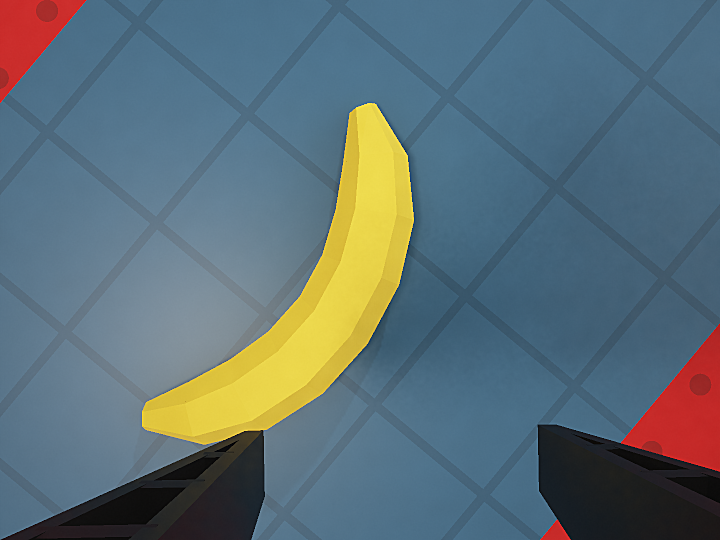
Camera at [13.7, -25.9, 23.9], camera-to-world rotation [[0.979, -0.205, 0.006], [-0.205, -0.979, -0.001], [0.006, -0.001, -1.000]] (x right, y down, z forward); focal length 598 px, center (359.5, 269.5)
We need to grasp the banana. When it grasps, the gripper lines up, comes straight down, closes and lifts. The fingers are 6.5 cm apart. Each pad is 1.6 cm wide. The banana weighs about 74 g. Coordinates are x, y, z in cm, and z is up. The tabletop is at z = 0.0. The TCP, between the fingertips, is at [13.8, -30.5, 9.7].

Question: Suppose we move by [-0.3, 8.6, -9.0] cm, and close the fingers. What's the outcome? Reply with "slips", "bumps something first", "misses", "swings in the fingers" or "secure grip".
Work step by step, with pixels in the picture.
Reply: Open fingertips: [247, 173] and [415, 170]
Their height above the table: 0.7 cm
Way in: clear.
The fingers overlap it by 1.7 cm from their tips.
Width at the pads: 2.7 cm
Once gripped, the pads press on it about 5° from head-on.
Weight: about 74 g
Center of mass: [314, 306], 5.9 cm horizontally from the middle of where it's gripped
The pads can hold that.
Answer: secure grip

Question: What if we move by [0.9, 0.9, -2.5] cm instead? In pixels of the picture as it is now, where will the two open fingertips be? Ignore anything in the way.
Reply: [301, 395] and [535, 390]

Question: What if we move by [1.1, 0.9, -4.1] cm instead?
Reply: [313, 384] and [526, 380]
